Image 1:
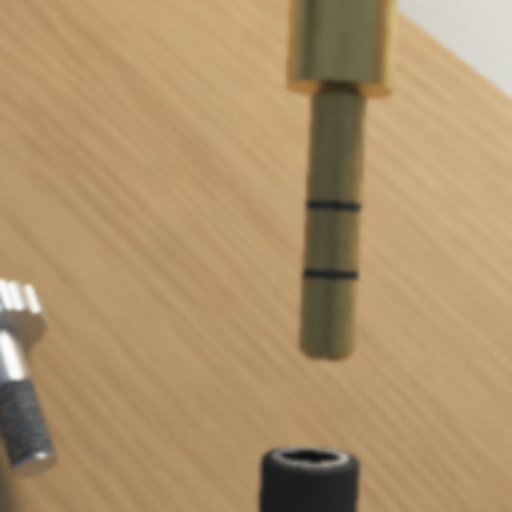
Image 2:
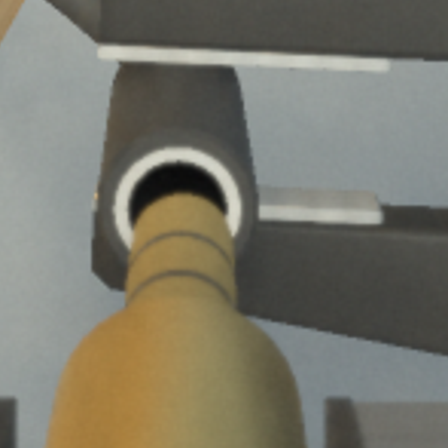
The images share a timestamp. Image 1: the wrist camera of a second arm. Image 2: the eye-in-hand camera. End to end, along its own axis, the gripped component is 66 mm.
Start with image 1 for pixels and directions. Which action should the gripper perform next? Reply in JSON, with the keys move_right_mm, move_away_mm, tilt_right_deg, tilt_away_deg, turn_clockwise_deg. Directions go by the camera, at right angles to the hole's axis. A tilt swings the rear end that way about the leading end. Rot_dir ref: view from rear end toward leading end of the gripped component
{"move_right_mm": -1.2, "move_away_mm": 0.2, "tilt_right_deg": 0, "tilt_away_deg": -1, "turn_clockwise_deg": 0}
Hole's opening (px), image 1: [310, 456]
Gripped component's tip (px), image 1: [326, 358]
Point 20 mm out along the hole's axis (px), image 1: [319, 280]
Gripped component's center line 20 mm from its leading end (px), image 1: [334, 180]
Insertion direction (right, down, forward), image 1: [-0.05, 1.00, 0.04]
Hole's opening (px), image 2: [177, 209]
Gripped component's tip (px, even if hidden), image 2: [182, 239]
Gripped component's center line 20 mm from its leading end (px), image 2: [179, 347]
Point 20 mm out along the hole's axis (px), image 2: [178, 301]
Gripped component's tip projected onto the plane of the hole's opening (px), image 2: [181, 192]
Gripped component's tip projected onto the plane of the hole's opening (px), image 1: [321, 457]
